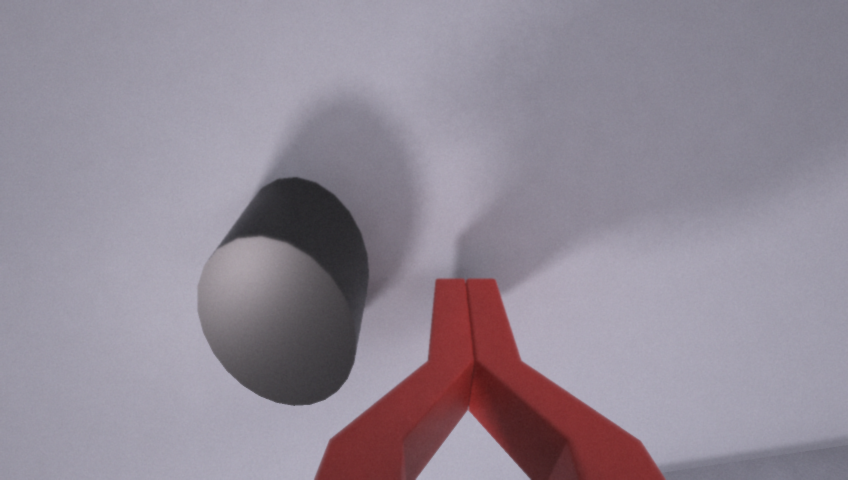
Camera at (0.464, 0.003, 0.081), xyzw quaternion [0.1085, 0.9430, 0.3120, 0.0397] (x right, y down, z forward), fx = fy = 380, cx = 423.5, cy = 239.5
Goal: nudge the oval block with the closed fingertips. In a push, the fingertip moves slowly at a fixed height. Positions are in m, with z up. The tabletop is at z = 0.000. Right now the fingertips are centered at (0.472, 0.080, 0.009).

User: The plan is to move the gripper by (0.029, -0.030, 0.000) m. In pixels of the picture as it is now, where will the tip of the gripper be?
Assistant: (320, 241)

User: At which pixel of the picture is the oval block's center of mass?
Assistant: (295, 300)

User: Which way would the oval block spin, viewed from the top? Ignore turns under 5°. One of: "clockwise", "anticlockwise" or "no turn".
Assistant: anticlockwise

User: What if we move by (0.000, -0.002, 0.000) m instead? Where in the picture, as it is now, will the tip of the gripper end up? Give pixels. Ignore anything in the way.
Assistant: (462, 302)

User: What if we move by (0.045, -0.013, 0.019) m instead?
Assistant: (265, 360)
